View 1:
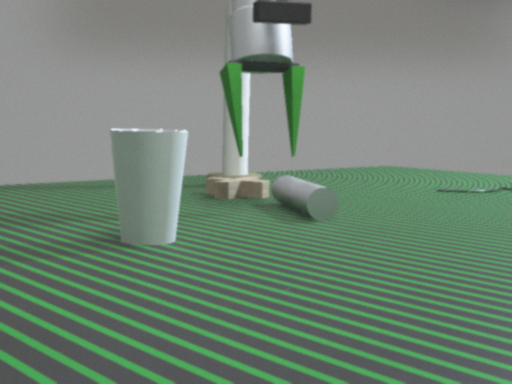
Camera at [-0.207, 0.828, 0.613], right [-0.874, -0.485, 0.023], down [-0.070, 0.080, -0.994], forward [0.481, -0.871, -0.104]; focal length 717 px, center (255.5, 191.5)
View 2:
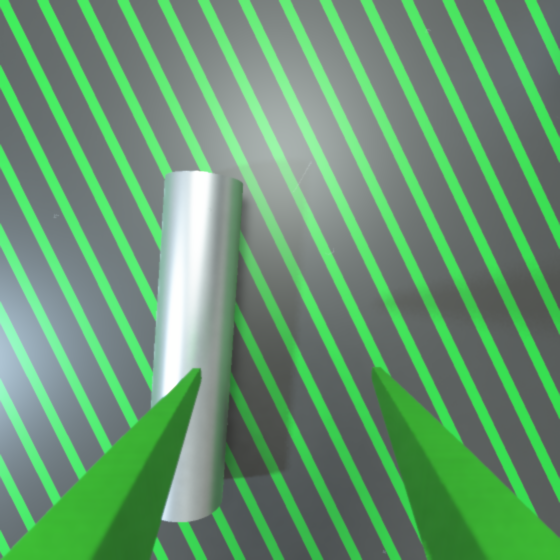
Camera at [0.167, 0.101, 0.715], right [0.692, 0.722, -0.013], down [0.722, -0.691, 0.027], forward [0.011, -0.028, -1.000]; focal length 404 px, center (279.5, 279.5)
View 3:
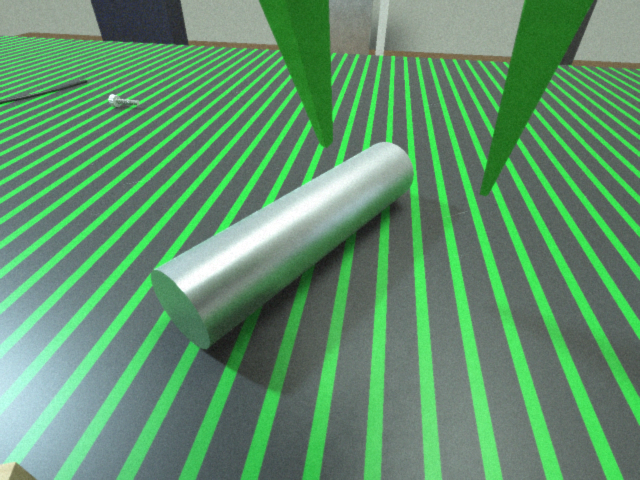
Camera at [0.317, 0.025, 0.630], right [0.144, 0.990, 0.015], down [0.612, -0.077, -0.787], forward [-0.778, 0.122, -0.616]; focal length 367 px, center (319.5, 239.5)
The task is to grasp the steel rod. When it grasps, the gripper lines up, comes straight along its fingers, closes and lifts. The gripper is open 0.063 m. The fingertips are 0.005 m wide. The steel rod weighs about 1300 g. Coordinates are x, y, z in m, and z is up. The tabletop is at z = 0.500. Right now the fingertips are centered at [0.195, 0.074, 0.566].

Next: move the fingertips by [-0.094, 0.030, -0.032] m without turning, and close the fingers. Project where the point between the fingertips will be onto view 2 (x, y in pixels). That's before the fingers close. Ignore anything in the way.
[188, 154]

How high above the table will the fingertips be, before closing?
0.034 m

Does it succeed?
No
